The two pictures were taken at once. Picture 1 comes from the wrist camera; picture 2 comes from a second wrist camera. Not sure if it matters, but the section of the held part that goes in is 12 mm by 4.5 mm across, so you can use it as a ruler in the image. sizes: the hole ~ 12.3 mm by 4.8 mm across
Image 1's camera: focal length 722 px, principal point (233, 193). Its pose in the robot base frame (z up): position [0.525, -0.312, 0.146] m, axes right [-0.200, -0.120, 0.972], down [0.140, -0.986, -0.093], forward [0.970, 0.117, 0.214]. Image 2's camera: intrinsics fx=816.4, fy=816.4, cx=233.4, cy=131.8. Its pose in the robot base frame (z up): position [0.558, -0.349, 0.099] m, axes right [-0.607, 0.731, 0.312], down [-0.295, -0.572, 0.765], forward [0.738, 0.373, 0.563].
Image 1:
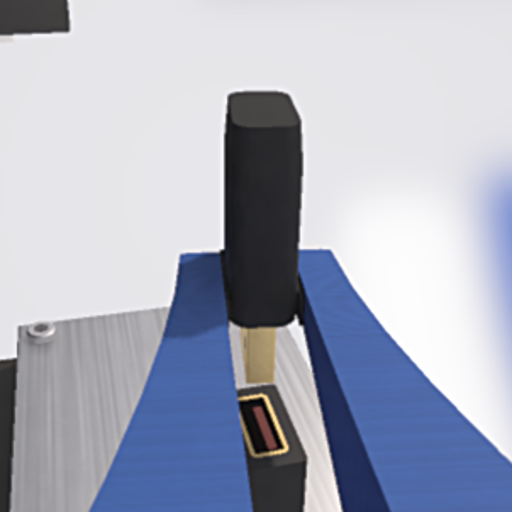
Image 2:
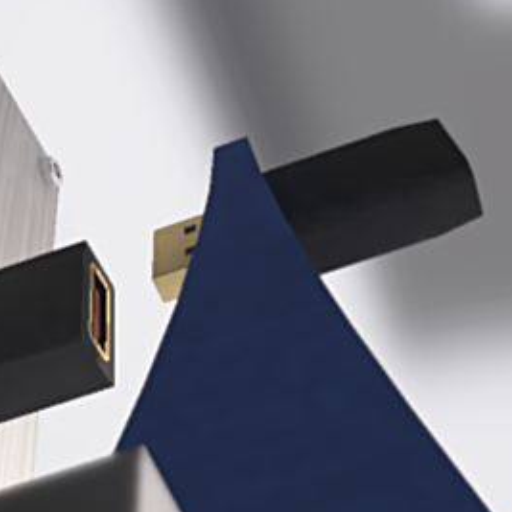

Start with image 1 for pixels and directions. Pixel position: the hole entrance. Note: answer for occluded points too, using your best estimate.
(259, 424)

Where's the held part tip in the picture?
(256, 360)

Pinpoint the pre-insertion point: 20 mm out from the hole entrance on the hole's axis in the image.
(262, 319)

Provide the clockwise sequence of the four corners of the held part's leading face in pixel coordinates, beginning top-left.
(239, 338), (266, 337), (274, 384), (245, 385)

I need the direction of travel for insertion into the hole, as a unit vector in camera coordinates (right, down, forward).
[-0.01, 0.91, 0.42]

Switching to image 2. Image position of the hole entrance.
(99, 310)

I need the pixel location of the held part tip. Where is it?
(157, 265)

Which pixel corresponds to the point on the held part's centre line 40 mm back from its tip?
(438, 171)

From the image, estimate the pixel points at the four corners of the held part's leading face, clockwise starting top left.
(152, 229), (163, 254), (163, 305), (150, 278)

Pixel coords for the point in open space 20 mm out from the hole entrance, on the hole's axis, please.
(243, 262)

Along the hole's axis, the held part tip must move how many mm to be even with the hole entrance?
8.1 mm

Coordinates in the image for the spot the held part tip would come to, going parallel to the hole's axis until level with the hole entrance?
(102, 284)

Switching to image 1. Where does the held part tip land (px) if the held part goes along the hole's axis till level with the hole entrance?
(255, 399)

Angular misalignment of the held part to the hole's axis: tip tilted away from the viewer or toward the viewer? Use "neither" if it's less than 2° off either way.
neither

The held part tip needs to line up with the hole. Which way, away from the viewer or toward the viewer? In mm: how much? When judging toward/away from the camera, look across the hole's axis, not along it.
Toward, 5.7 mm

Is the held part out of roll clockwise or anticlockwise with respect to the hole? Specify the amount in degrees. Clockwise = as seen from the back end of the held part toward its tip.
Clockwise, 10°

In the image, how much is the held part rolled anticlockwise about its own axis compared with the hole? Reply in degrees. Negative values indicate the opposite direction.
-10

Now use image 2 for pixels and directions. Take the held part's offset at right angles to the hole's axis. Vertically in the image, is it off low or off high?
High

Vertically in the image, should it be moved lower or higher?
Lower
